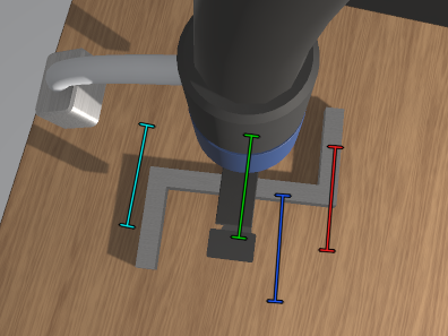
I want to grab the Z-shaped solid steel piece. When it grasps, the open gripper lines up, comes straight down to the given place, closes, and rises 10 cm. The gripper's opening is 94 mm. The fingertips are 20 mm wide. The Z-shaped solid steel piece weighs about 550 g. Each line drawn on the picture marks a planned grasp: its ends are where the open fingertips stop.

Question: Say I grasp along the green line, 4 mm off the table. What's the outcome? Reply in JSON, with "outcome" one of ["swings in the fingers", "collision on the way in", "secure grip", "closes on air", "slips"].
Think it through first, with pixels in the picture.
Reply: Open fingertips: [238, 237] and [251, 135]
Way in: clear.
The fingers overlap it by 10 mm from their tips.
Width at the pads: 16 mm
Once gripped, the pads press on it head-on.
Weight: about 550 g
Center of mass: [242, 187], 2 mm horizontally from the middle of where it's gripped
The pads can hold that.
Answer: {"outcome": "secure grip"}
